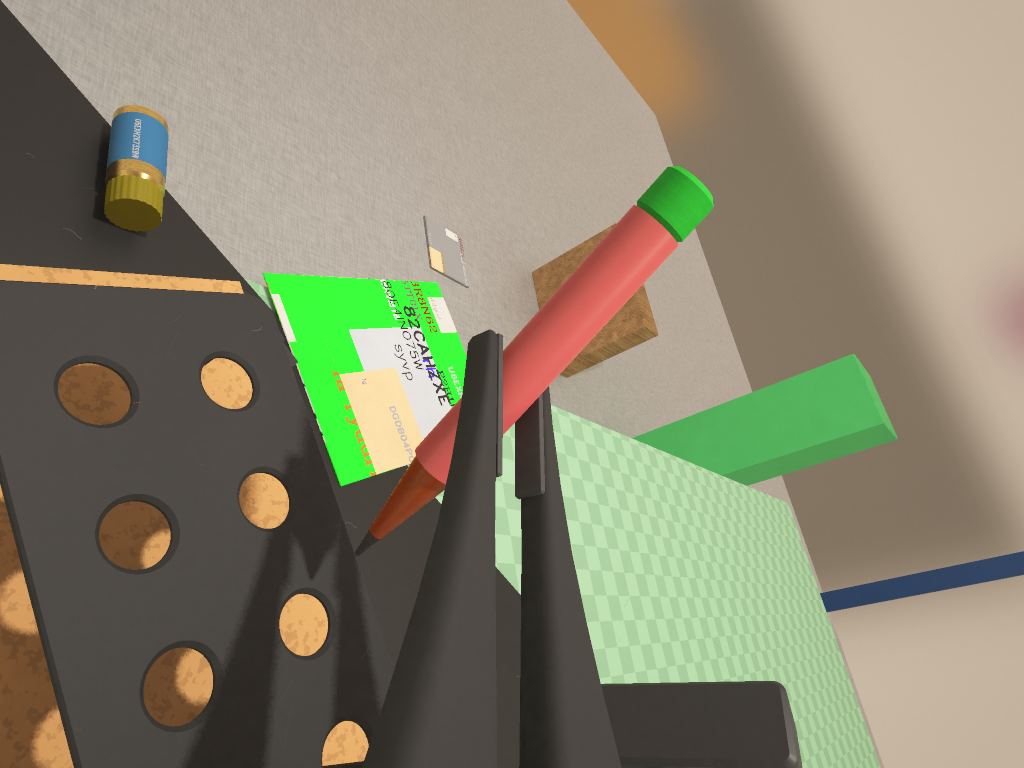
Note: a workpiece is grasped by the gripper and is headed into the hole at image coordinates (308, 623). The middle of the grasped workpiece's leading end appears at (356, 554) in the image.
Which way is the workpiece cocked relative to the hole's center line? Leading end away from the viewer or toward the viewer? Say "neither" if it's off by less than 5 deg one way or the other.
Toward
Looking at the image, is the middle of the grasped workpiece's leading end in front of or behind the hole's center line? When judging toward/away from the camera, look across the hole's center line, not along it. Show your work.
Leading end at (356, 554), hole at (308, 623)
Gap along the axis ≈ 13.7 mm
Pushed straight in, it lands at (313, 570)
Its miss has a component of 17.8 px away from the viewer
Scale that way ≈ 4.19 px/mm
Offset = 17.8 / 4.19 = 4.2 mm
So: Behind
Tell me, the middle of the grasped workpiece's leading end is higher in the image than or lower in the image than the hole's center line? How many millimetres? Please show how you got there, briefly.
Leading end at (356, 554), hole at (308, 623)
Gap along the axis ≈ 13.7 mm
Pushed straight in, it lands at (313, 570)
Its miss has a component of 48.6 px toward the top of the picture
Scale that way ≈ 5.05 px/mm
Offset = 48.6 / 5.05 = 9.6 mm
So: 9.6 mm higher
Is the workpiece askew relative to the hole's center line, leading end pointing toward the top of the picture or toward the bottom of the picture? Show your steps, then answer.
Leading end at (356, 554)
50 mm back along its center line: (525, 368)
If it were straight, that would be at (565, 477)
The difference has a component of 125.3 px toward the top of the picture
At about 5.84 px/mm, that's 125.3 / 5.84 = 21.5 mm
Its tail end leans asin(21.5 / 50) = 25° that way, so its leading end points toward the bottom of the picture
So: Down
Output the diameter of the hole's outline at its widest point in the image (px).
63
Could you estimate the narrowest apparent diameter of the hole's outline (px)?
51
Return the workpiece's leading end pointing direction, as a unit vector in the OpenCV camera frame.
[-0.66, 0.73, 0.18]
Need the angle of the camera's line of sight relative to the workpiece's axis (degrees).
60
